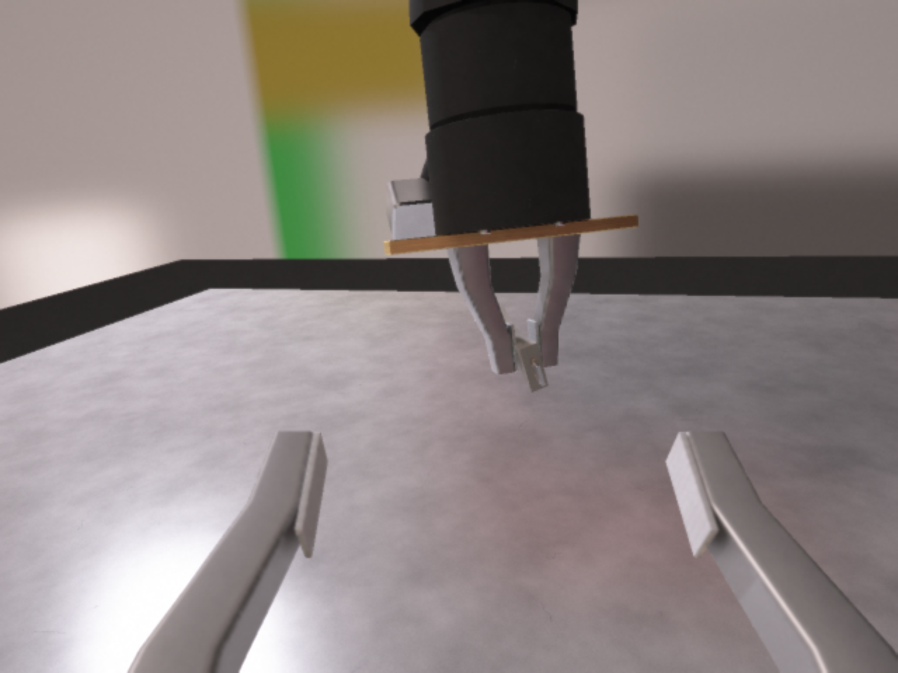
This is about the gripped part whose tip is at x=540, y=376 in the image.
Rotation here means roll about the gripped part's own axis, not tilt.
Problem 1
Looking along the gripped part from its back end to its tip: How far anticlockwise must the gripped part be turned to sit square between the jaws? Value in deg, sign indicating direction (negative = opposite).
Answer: 15

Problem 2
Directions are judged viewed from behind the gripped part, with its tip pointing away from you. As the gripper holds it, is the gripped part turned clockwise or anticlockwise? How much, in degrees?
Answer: 15° clockwise

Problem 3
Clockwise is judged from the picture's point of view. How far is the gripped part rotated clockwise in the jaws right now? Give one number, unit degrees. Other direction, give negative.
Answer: -15

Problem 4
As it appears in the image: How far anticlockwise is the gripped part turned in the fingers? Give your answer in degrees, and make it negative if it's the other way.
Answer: 15
